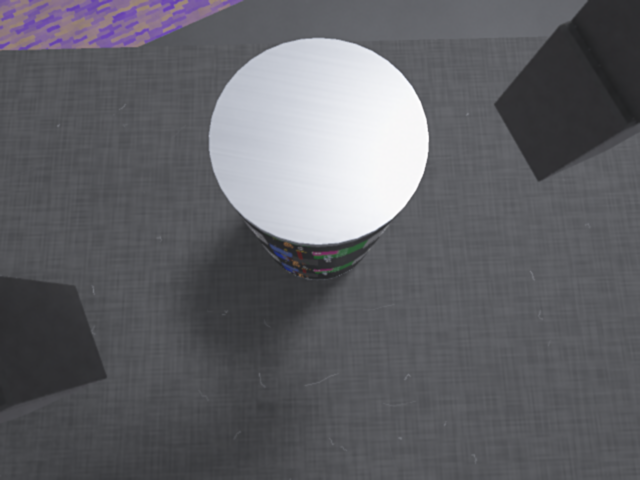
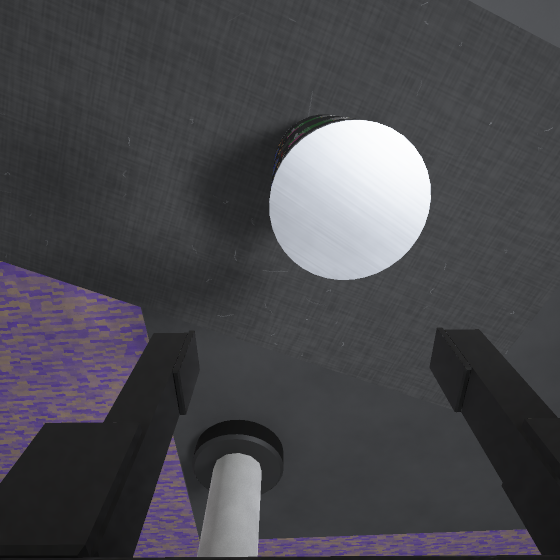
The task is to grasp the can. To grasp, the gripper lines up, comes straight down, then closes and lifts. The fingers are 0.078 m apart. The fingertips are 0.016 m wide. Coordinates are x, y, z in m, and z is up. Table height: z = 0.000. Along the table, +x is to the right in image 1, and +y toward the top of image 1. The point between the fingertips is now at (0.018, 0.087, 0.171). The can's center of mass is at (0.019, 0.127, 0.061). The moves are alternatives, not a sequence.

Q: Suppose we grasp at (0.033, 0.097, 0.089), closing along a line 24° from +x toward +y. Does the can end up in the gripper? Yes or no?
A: No

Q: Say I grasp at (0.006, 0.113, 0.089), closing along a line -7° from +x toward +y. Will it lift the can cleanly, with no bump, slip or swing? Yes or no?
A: No

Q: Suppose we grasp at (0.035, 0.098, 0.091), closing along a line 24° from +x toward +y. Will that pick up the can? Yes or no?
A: No

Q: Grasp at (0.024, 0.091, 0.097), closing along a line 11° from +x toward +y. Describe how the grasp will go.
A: It slips out as the fingers close.

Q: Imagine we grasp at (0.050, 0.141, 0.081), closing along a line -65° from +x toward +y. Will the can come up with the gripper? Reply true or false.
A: false

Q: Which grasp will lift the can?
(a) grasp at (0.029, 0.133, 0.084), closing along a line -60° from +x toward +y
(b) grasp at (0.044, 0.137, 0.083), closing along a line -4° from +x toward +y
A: (a)

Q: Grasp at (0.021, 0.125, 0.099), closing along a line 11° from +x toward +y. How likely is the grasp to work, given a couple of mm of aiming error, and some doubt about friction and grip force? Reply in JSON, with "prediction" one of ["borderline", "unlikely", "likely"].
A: {"prediction": "likely"}

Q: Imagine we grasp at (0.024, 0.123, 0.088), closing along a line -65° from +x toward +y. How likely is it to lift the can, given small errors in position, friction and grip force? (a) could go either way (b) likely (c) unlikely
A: a
